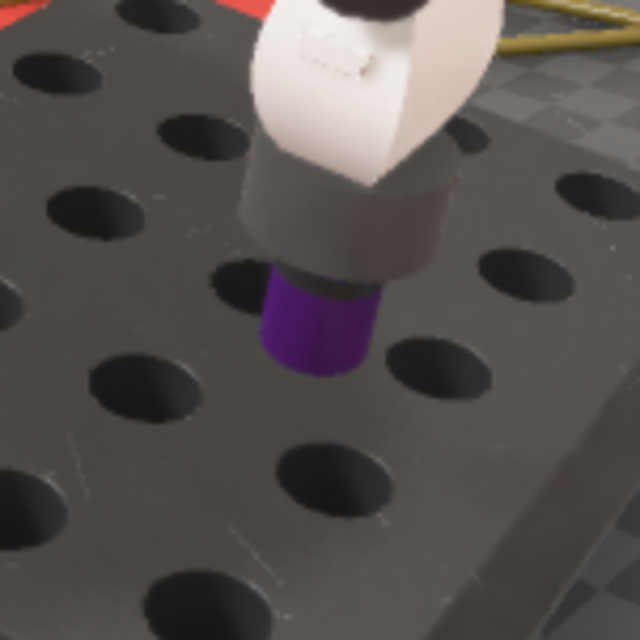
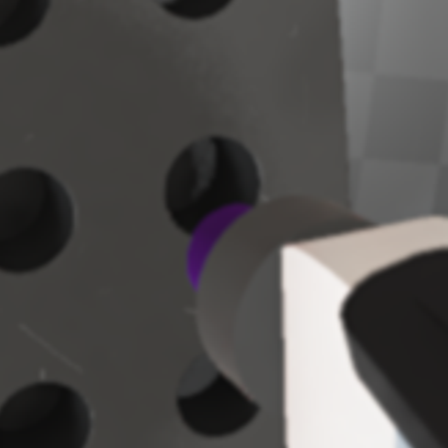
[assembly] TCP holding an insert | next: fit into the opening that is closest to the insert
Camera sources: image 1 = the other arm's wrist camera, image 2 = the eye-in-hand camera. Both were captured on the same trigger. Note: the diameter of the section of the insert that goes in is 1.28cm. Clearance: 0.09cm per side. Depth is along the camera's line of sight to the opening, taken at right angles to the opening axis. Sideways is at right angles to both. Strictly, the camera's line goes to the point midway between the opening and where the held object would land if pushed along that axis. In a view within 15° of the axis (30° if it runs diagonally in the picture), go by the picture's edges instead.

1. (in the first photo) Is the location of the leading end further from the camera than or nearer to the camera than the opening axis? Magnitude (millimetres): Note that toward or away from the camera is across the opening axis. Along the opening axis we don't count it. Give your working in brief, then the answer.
The first photo: leading end at (312, 345), opening at (335, 477)
The second photo: leading end at (232, 253), opening at (214, 188)
Let g be the gap along the axis, d the offset away from the first photo's camera, and s the offset to the right in the first photo
s ≈ -6.2 mm
In the first photo it looks 14.2 mm out along the axis: 0.79 g + 0.61 d + 0.01 s = 14.2
In the second photo it looks 6.1 mm out along the axis: 0.44 g - 0.75 d + 0.49 s = 6.1
Solving: g = 18.9 mm, d = -1.1 mm
Answer: nearer, 1.1 mm

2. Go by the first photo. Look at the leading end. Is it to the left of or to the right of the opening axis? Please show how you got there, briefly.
Leading end at (312, 345), opening at (335, 477)
Gap along the axis ≈ 18.8 mm
Pushed straight in, it lands at (284, 471)
Its miss has a component of 51.3 px to the left
Scale that way ≈ 8.24 px/mm
Offset = 51.3 / 8.24 = 6.2 mm
Answer: left
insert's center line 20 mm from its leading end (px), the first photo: (346, 198)
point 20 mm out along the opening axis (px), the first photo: (368, 344)
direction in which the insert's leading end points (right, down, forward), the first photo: [-0.17, 0.80, 0.58]
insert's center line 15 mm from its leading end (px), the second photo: (283, 289)
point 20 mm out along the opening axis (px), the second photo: (274, 224)
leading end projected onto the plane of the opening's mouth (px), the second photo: (178, 216)
